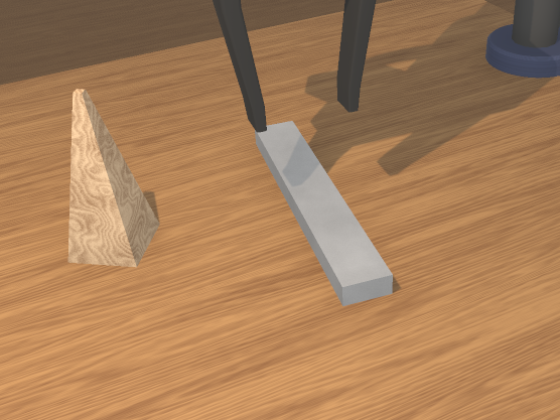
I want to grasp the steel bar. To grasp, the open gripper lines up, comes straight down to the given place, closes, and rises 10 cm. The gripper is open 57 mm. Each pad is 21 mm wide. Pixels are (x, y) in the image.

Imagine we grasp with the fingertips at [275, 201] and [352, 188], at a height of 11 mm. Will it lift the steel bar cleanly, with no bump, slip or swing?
Yes.
